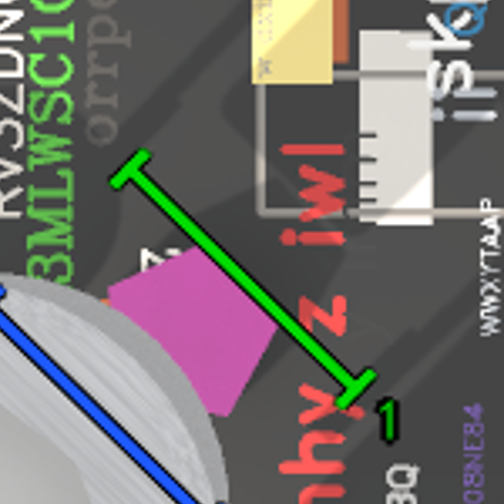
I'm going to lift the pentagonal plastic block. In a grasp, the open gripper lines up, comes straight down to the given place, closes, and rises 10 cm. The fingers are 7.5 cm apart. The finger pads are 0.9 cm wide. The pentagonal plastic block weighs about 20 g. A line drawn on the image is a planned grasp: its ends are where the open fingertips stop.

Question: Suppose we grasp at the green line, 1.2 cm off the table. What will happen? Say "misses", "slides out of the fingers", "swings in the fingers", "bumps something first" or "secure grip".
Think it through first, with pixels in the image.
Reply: Open fingertips: (129, 168) and (355, 388)
Way in: clear.
The fingers overlap it by 0.8 cm from their tips.
Width at the pads: 2.7 cm
Once gripped, the pads press on it about 20° from head-on.
Weight: about 20 g
Center of mass: (191, 330), 1.6 cm horizontally from the middle of where it's gripped
The pads can hold that.
Answer: secure grip
